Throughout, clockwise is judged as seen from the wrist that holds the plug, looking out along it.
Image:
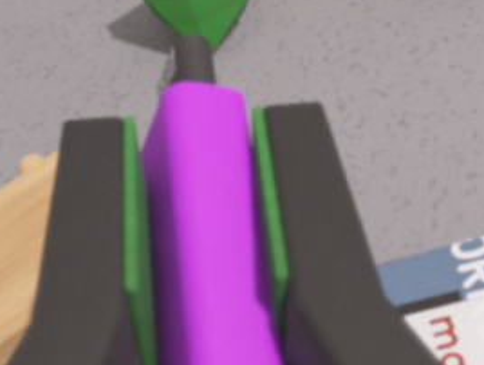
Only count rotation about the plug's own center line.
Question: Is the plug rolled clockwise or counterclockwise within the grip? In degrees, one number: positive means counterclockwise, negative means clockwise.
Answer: -19
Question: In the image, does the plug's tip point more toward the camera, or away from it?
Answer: Away
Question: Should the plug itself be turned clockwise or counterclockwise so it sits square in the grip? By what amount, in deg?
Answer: Counterclockwise, 19°
